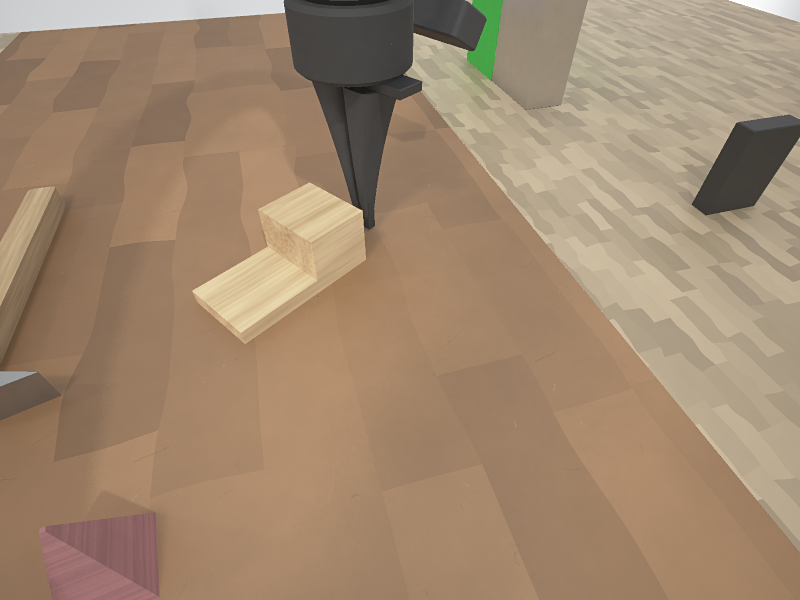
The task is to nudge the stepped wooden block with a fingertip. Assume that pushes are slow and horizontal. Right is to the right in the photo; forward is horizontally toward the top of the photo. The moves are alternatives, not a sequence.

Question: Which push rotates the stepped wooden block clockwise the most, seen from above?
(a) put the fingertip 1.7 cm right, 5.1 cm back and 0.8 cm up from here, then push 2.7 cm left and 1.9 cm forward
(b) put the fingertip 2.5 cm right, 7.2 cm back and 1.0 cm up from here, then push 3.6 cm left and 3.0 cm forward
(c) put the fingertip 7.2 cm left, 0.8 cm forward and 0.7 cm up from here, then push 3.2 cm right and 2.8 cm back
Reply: (c)
